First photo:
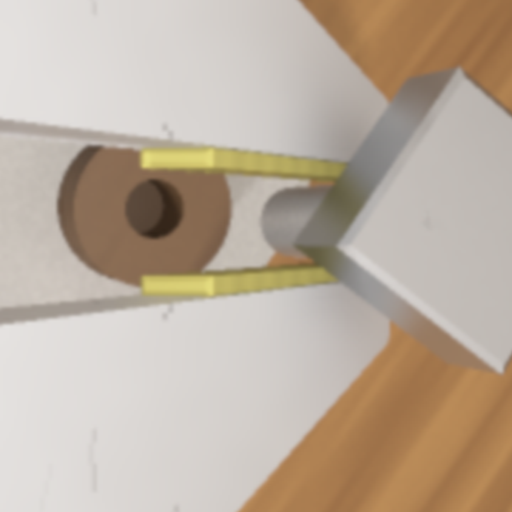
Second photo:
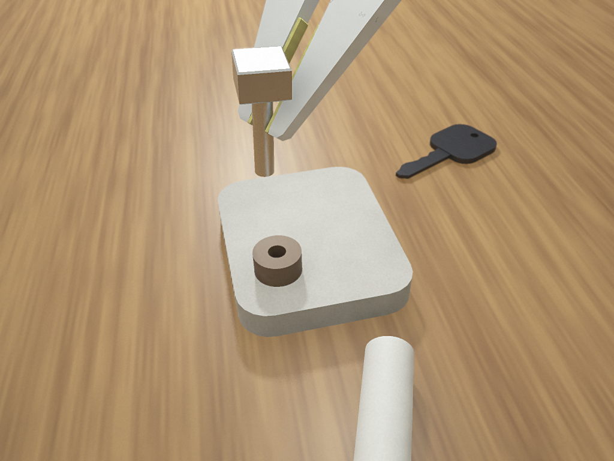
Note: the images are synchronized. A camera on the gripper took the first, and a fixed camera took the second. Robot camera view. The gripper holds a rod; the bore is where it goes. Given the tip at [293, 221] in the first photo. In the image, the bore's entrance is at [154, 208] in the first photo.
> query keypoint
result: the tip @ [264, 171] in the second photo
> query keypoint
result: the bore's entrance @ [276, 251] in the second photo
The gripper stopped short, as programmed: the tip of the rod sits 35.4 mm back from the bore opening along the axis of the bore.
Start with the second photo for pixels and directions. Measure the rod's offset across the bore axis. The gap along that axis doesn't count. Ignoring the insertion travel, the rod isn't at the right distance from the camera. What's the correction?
Move it farther from the camera.
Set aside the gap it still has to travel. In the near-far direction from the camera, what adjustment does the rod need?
Move it farther from the camera.
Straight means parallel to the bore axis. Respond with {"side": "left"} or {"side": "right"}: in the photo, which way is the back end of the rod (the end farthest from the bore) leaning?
{"side": "right"}
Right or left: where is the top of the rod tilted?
right
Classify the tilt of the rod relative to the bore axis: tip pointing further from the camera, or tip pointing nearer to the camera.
Further
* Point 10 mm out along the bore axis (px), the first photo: [180, 212]
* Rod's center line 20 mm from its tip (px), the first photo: [384, 221]
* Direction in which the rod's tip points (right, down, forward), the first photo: [-0.44, 0.00, 0.90]
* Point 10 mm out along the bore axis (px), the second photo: [275, 229]
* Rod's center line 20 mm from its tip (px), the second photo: [262, 112]
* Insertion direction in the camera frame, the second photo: [0.02, 0.76, 0.65]
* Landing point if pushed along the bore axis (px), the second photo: [271, 256]
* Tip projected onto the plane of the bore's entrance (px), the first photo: [181, 206]
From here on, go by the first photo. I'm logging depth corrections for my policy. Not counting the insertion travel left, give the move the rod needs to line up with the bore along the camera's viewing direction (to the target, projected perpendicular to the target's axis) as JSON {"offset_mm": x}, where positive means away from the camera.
{"offset_mm": -2.8}
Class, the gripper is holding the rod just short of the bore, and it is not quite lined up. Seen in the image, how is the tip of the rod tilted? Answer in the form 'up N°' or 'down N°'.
down 3°
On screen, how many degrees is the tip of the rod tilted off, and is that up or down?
3°, down
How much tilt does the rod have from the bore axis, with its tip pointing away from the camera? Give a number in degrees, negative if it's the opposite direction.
1
